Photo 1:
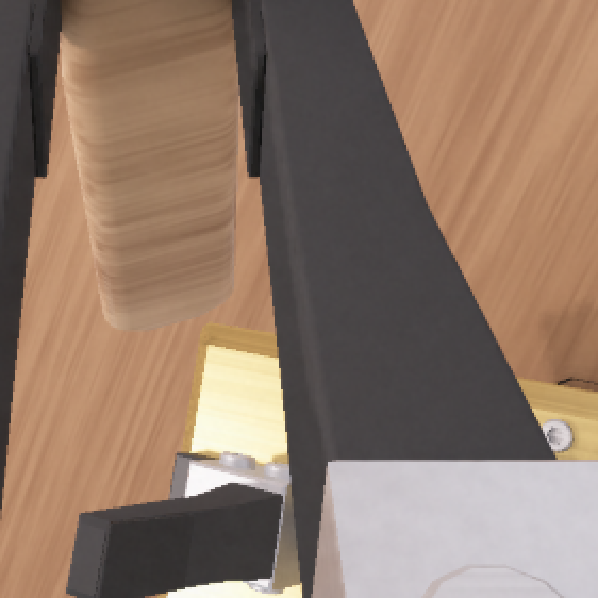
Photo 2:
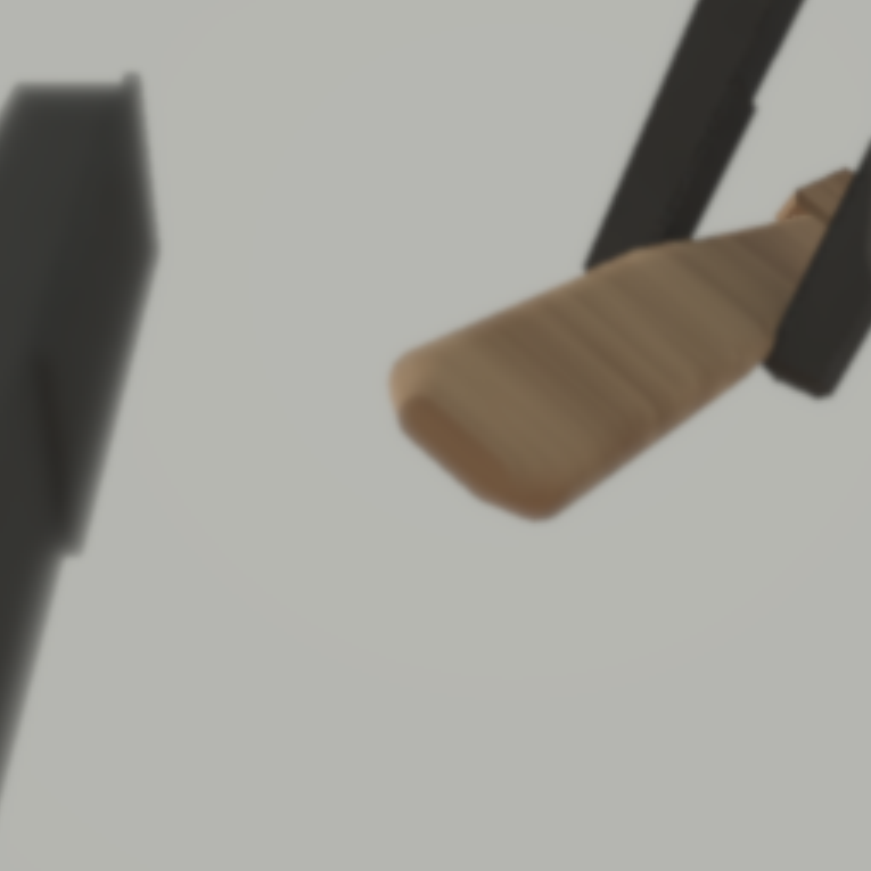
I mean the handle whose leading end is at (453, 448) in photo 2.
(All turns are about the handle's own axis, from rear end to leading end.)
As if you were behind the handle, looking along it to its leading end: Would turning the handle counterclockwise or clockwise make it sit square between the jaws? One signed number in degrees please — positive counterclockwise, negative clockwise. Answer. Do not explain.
-16
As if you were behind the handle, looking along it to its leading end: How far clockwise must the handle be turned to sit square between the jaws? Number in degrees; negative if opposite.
16
